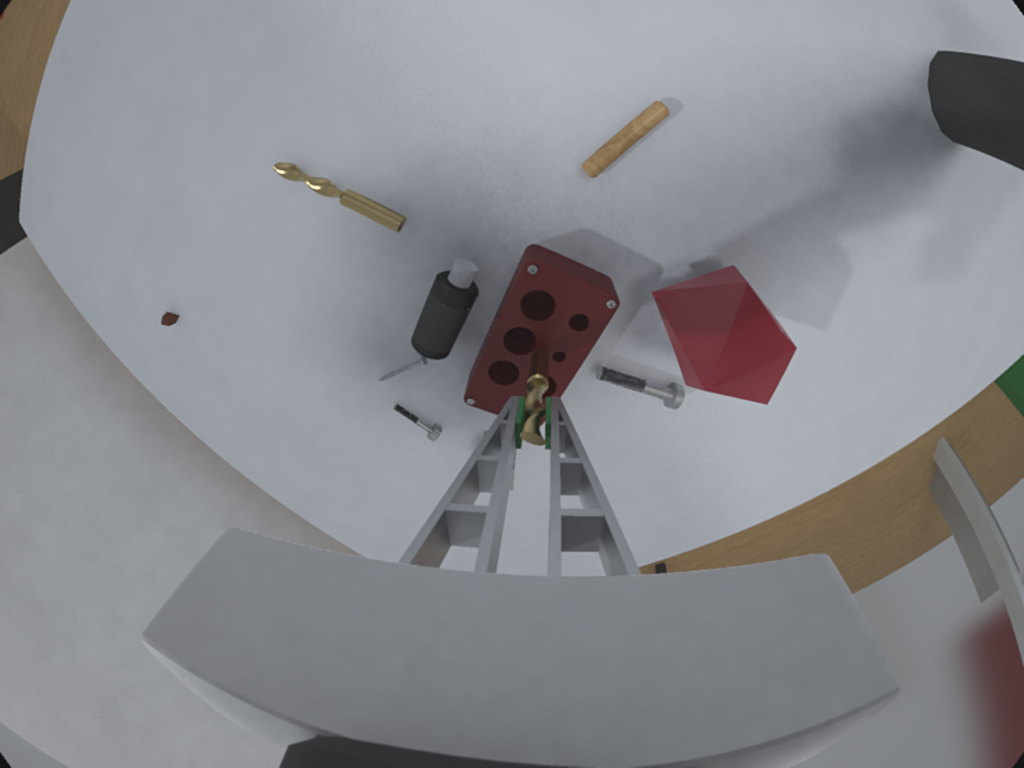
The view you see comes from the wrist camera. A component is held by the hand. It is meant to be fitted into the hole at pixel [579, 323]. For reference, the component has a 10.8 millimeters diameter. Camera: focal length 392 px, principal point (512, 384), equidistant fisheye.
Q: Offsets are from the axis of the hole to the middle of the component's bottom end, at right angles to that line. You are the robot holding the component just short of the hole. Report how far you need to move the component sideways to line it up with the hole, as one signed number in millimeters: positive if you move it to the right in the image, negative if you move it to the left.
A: +24.3 mm

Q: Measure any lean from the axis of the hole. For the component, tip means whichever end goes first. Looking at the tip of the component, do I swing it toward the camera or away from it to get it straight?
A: Toward

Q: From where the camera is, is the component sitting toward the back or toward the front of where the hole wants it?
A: back

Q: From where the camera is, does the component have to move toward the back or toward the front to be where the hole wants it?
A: front

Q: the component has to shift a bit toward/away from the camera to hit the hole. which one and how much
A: toward, 20.2 mm
